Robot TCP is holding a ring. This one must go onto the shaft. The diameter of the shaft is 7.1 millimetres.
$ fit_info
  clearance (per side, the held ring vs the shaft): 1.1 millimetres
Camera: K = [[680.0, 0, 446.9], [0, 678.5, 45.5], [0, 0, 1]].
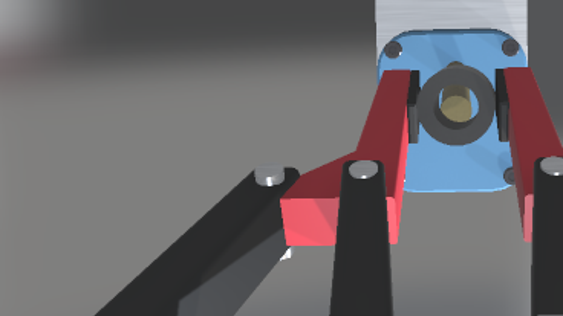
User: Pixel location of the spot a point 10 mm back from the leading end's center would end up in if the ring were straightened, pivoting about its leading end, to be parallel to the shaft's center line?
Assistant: [460, 109]

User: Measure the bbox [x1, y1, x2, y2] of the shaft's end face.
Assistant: [440, 95, 471, 126]

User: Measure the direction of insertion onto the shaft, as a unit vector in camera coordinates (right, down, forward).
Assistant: [0.01, -0.10, 1.00]

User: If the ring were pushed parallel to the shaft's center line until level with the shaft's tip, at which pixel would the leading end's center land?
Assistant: [459, 100]

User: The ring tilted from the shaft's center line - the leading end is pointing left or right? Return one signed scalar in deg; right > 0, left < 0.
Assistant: 5

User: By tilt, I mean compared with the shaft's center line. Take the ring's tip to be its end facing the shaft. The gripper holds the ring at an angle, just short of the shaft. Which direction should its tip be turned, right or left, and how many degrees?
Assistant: Left, 5 degrees

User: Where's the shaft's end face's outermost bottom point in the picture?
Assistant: [456, 126]

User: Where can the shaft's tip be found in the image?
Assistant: [456, 111]

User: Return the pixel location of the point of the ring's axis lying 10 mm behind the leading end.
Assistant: [456, 106]

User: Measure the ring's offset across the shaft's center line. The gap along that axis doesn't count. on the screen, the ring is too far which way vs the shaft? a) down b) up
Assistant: b

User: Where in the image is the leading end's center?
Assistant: [459, 100]

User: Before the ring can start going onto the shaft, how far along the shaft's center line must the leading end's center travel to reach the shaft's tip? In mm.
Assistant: Can't tell exactly from nearly end-on: roughly 0 to 8 mm. A look from the side would settle it.

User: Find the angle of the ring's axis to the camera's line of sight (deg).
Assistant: 8

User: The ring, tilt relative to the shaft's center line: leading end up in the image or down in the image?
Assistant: Down

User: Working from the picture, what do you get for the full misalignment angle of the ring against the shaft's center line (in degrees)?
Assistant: 6
